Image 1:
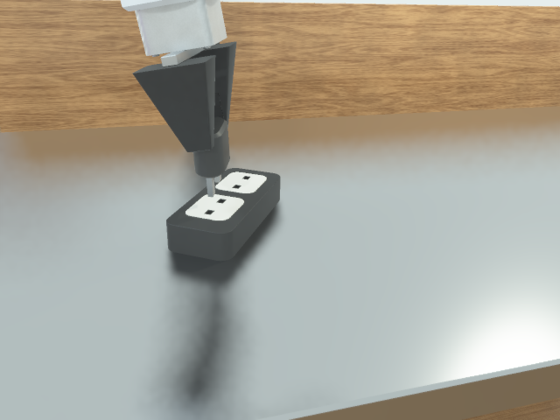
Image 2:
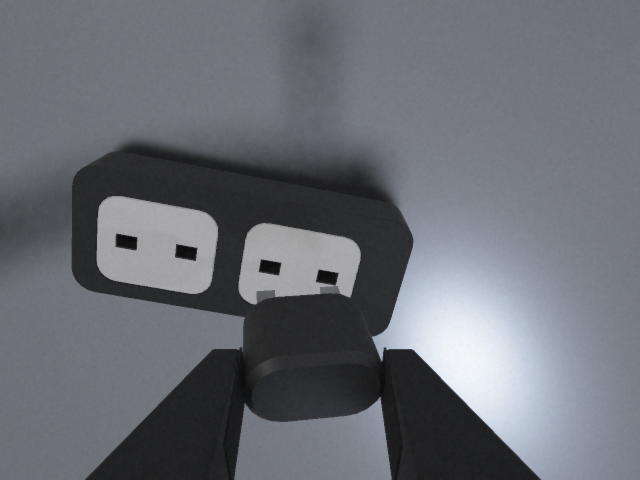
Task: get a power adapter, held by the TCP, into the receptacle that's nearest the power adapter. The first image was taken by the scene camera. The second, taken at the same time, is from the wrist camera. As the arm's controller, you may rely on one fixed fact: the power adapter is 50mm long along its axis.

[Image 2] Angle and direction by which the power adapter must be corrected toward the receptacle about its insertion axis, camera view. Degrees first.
11° clockwise
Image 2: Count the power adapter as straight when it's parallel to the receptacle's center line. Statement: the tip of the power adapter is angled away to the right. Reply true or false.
false
